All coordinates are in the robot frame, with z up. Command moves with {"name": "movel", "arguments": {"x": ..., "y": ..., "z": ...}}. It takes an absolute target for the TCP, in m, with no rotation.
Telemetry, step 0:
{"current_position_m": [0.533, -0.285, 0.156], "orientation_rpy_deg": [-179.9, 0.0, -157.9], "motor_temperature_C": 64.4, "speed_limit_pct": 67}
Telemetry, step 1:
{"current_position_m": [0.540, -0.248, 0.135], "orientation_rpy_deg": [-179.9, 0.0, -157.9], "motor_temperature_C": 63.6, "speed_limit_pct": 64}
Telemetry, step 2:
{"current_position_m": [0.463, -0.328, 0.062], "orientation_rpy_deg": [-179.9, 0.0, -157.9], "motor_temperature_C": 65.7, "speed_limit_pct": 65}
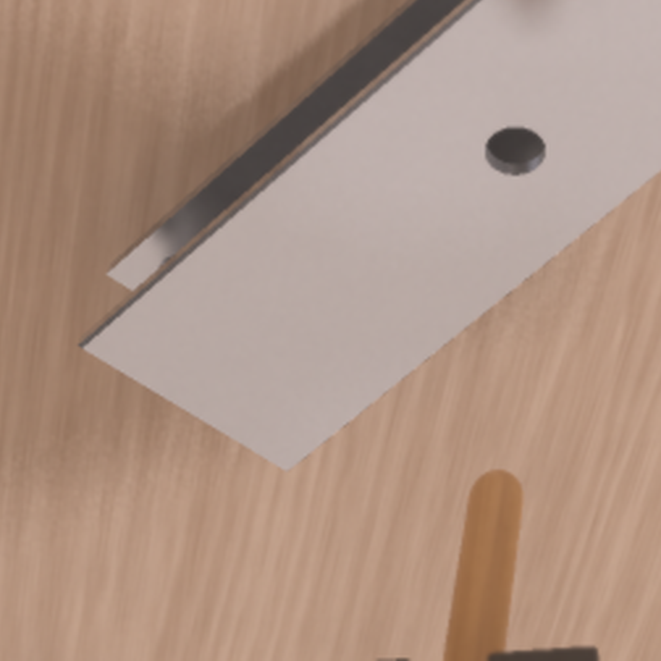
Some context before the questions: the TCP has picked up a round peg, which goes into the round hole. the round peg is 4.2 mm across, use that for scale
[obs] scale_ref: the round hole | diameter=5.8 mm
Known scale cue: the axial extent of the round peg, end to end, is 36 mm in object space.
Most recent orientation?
[-179.9, 0.0, -157.9]

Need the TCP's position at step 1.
[0.540, -0.248, 0.135]

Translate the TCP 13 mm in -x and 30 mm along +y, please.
{"name": "movel", "arguments": {"x": 0.450, "y": -0.298, "z": 0.062}}

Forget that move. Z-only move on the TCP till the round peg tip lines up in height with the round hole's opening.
{"name": "movel", "arguments": {"x": 0.463, "y": -0.328, "z": 0.031}}
